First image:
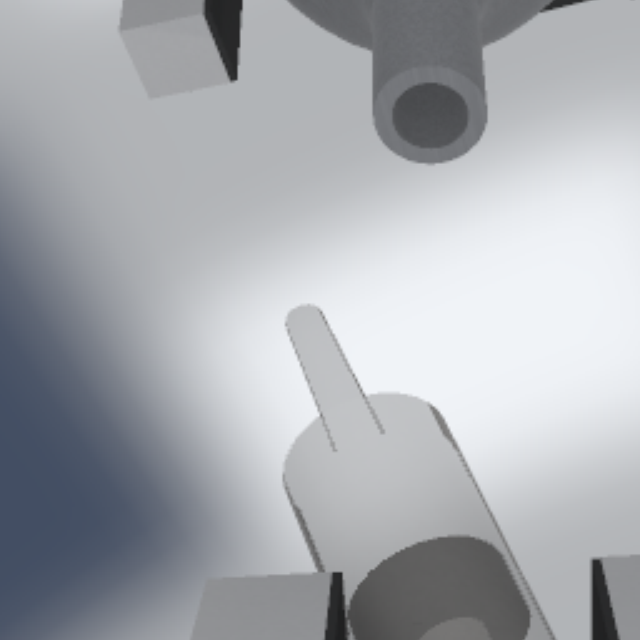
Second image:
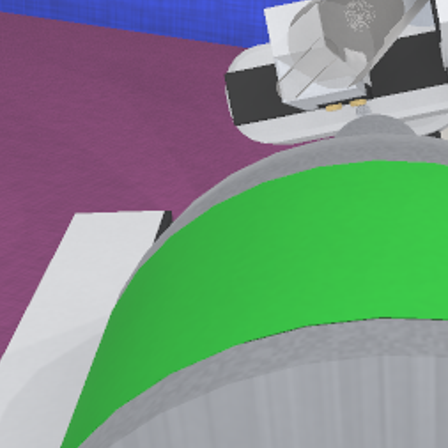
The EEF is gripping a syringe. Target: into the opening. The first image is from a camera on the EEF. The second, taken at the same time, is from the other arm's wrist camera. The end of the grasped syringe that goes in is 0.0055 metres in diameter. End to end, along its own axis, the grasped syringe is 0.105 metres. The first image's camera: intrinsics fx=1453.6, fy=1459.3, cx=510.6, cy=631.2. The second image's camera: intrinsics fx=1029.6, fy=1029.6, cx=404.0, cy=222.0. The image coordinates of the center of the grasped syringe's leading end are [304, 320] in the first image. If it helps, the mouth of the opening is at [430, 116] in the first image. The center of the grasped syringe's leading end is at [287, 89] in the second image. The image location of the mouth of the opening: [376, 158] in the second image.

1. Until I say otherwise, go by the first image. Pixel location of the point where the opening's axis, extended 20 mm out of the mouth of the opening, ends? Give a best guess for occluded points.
[435, 226]
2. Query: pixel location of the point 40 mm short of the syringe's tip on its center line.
[423, 584]
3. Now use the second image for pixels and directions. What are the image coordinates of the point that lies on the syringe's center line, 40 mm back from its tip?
[357, 18]
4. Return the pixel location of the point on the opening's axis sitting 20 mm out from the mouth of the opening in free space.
[374, 106]
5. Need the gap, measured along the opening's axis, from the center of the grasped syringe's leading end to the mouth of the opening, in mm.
32.9 mm
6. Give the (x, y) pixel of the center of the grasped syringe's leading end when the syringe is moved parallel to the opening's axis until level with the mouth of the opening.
[274, 170]
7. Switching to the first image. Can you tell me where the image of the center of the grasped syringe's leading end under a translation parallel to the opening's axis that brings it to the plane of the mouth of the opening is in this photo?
[308, 130]
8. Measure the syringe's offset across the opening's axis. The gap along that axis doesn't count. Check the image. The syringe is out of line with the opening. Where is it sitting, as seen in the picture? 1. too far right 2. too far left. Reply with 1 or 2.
2
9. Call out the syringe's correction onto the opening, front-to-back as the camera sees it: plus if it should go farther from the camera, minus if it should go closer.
-2.4 mm
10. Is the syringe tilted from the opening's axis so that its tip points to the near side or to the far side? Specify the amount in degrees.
Far side, 4°
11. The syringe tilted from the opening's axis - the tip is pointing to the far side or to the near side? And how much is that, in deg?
Far side, 4°
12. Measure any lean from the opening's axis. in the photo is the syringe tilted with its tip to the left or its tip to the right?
left
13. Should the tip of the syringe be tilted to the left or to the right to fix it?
The tip should be tilted to the right.
